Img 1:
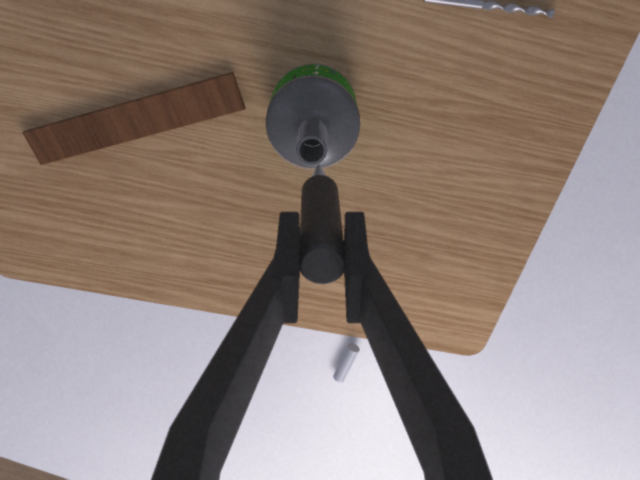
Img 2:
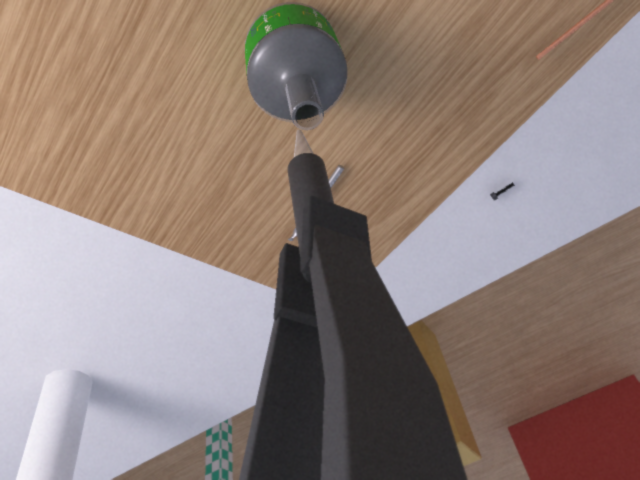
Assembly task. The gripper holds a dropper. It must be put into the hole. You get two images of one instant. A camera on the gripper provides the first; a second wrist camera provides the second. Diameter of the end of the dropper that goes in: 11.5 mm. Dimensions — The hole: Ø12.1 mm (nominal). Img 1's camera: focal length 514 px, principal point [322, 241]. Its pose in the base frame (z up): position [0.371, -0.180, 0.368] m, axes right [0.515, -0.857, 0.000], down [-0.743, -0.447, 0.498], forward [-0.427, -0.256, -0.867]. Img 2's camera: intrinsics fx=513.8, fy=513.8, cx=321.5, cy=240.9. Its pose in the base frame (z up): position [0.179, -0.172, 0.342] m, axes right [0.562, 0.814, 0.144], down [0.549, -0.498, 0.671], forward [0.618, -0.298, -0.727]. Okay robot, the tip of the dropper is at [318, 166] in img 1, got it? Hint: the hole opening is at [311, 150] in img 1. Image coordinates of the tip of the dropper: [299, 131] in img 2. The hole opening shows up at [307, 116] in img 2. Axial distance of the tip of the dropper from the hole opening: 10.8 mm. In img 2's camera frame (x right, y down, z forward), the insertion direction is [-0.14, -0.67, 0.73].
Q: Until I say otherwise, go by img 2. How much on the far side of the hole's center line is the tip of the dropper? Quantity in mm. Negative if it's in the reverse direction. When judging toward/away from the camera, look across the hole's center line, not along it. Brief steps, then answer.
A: Img 2: tip at [299, 131], hole at [307, 116]
Img 1: tip at [318, 166], hole at [311, 150]
Let g be the gap along the axis, d the offset away from img 2's camera, and s the offset to the right in img 2
s ≈ -5.5 mm
In img 2 it looks 5.7 mm out along the axis: 0.49 g + 0.87 d + 0.02 s = 5.7
In img 1 it looks 7.4 mm out along the axis: 0.34 g - 0.58 d - 0.74 s = 7.4
Solving: g = 10.8 mm, d = 0.6 mm
=> 0.6

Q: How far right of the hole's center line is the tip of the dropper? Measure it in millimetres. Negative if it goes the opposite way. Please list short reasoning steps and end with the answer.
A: Tip at [299, 131], hole at [307, 116]
Gap along the axis ≈ 10.8 mm
Pushed straight in, it lands at [296, 120]
Its miss has a component of 11.7 px left
Scale that way ≈ 2.11 px/mm
Offset = 11.7 / 2.11 = 5.5 mm
=> -5.5
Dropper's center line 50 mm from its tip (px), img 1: [320, 213]
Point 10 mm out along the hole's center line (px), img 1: [311, 157]
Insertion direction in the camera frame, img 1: [0.00, -0.50, 0.87]
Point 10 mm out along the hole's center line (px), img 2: [310, 126]
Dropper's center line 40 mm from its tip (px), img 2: [309, 184]
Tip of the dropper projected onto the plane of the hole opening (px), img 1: [318, 158]

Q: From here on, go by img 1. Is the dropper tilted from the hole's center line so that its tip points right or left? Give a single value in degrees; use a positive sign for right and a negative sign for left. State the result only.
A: -1
